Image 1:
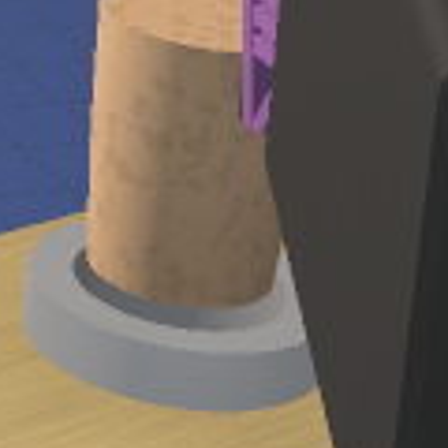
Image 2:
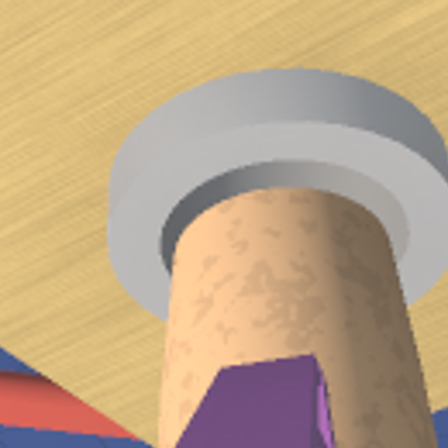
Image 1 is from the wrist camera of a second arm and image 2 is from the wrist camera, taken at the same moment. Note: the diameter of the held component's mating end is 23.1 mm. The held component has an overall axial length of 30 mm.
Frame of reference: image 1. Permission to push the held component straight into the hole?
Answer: Yes. It's lined up and straight, so push it straight in.
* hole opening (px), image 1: [180, 281]
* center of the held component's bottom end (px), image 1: [179, 266]
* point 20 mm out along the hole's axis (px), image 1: [202, 111]
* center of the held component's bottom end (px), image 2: [283, 259]
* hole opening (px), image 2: [285, 243]
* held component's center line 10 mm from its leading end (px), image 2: [289, 345]
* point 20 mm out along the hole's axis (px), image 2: [299, 423]
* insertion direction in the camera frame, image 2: [-0.07, -0.75, 0.66]
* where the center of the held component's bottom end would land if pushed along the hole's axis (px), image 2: [281, 244]
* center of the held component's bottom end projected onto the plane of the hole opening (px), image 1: [177, 281]
